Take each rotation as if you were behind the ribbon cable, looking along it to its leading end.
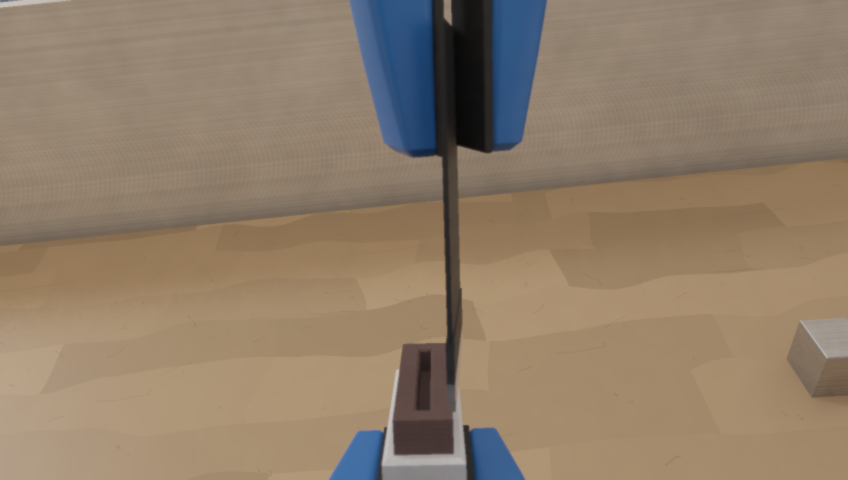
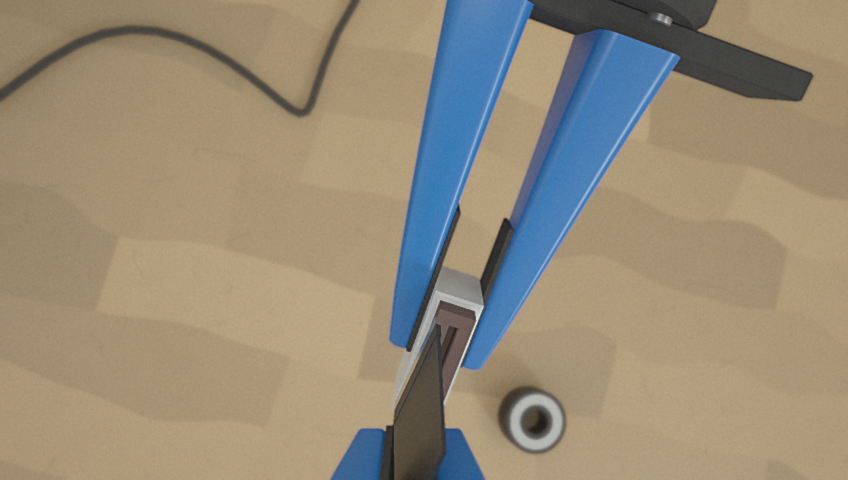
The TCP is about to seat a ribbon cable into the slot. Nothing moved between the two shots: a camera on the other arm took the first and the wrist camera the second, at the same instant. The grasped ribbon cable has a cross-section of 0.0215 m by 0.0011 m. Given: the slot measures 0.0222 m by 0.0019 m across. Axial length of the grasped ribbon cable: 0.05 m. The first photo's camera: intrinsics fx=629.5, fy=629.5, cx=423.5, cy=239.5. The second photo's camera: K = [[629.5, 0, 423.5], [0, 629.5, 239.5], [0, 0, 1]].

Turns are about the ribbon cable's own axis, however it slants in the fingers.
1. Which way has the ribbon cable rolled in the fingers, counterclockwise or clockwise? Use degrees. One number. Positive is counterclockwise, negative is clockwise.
-24.1
